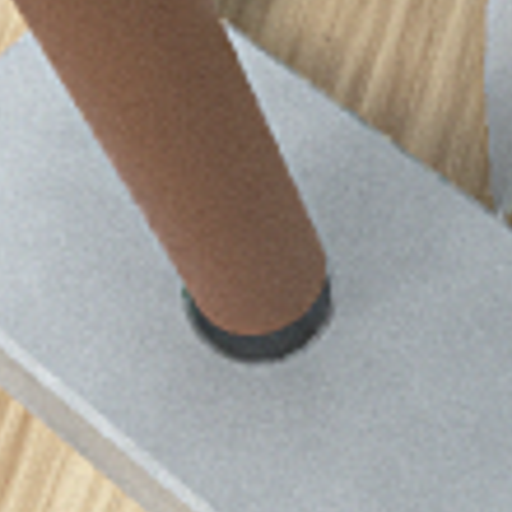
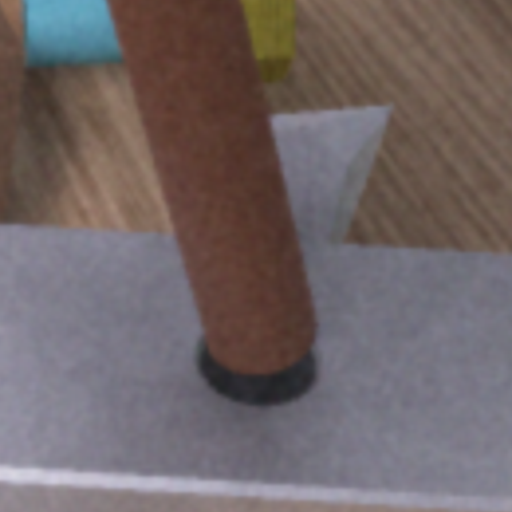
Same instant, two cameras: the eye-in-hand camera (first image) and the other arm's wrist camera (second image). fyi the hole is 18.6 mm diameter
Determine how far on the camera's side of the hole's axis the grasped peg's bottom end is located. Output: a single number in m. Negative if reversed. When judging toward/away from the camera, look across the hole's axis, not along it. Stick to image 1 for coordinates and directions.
-0.0001
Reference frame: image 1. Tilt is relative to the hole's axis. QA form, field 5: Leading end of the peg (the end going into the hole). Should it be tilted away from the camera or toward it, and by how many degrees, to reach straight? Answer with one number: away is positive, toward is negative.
7.9°
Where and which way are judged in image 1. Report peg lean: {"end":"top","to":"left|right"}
{"end":"top","to":"left"}
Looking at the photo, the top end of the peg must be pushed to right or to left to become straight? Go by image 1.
right
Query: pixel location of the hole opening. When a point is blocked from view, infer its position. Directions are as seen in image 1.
[260, 291]
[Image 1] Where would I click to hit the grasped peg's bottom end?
[259, 272]
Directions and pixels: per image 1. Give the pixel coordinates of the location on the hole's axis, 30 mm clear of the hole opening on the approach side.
[254, 194]
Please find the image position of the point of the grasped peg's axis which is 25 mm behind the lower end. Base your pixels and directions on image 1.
[204, 169]
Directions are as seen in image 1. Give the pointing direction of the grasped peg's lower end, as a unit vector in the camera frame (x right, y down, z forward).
[0.23, 0.56, 0.79]
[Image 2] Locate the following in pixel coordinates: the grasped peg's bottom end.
[261, 330]
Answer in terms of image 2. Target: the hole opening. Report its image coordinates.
[258, 358]
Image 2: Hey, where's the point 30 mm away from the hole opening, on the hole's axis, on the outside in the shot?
[275, 220]
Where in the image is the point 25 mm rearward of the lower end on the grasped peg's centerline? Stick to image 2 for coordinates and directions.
[233, 221]
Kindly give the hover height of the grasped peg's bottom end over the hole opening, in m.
0.0063
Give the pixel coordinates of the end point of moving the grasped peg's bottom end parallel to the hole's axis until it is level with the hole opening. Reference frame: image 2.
[258, 358]
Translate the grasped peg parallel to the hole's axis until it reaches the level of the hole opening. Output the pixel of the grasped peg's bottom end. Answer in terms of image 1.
[260, 290]
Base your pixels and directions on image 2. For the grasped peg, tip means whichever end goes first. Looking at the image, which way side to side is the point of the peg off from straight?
Right
